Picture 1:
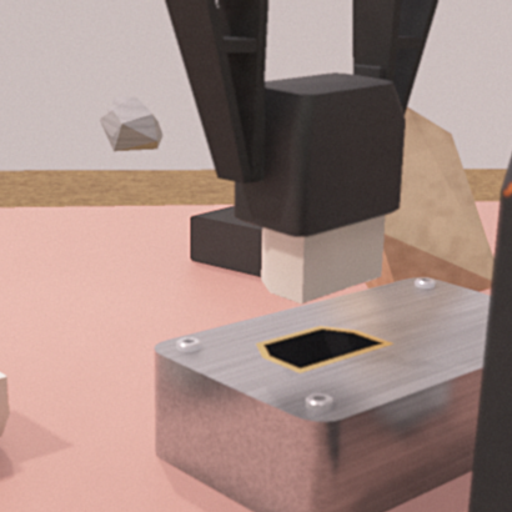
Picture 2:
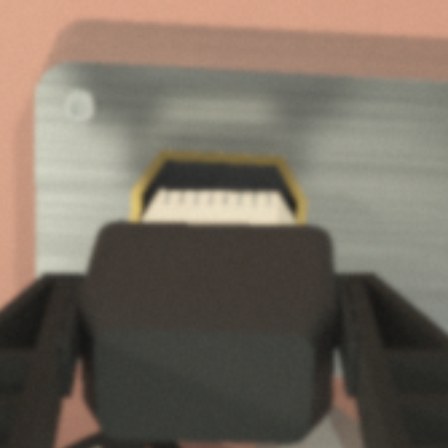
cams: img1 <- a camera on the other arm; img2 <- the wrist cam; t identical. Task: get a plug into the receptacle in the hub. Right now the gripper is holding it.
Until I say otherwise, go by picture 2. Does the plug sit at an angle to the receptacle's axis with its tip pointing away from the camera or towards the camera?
Towards

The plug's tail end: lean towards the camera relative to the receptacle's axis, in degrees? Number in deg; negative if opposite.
-2

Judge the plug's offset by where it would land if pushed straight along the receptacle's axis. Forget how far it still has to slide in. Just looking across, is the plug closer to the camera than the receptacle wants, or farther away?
closer

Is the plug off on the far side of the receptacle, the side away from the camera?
No

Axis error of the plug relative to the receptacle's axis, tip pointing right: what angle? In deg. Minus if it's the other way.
+3

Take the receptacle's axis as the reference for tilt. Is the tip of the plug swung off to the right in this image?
Yes.
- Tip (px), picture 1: [316, 281]
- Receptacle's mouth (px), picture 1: [318, 346]
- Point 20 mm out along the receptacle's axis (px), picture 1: [323, 231]
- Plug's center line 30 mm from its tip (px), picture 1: [323, 100]
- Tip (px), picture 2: [218, 237]
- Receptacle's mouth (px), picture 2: [218, 207]
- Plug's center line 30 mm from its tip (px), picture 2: [205, 373]
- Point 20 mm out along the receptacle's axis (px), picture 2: [218, 277]
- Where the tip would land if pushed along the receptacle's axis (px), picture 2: [218, 200]
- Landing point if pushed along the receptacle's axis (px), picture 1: [313, 344]
